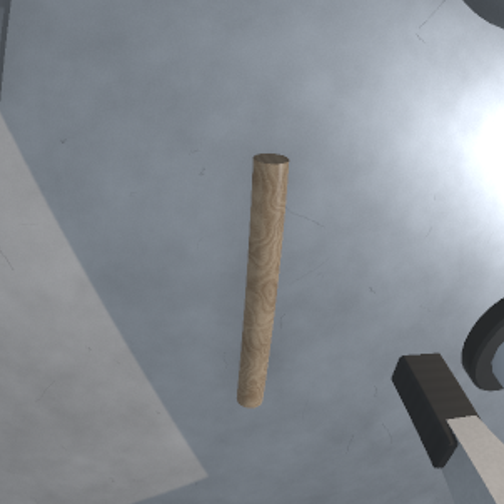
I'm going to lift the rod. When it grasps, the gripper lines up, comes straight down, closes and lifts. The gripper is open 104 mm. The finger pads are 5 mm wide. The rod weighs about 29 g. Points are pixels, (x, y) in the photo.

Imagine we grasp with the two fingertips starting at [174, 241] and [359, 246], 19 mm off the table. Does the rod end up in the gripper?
No.
